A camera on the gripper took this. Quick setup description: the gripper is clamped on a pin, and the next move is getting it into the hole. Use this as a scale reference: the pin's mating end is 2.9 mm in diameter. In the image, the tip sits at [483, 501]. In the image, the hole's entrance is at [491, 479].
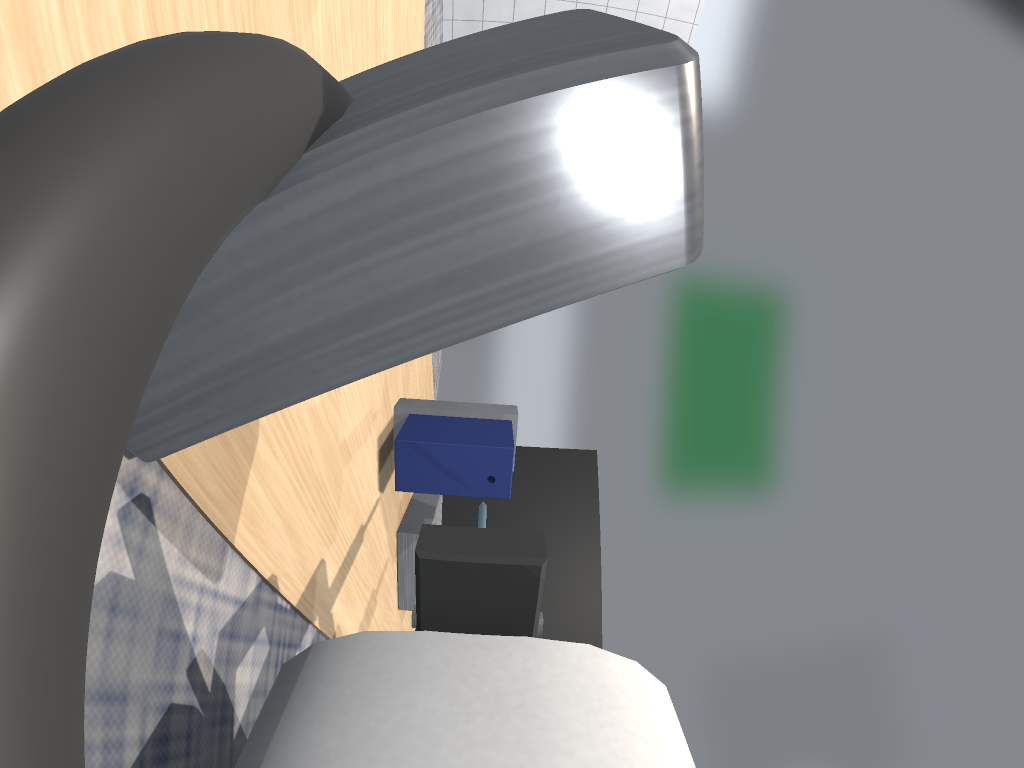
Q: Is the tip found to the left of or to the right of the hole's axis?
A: Left
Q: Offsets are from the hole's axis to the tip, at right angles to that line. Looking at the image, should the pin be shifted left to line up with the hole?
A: No
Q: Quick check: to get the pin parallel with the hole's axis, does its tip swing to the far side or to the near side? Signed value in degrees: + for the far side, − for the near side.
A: -1
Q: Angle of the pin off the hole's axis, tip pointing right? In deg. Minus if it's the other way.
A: 0
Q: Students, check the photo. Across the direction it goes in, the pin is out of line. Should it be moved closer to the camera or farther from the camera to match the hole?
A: Closer
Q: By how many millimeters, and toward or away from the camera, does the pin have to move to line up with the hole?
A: 8.5 mm toward the camera.
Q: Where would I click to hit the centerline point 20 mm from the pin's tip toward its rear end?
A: [481, 526]
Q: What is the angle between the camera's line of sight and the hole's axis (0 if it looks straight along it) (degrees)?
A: 25 degrees
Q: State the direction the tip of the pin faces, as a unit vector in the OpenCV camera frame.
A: [-0.02, -0.22, 0.98]
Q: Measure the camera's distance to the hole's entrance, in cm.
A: 19.5 cm
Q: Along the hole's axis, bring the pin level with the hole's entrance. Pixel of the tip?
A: [483, 498]
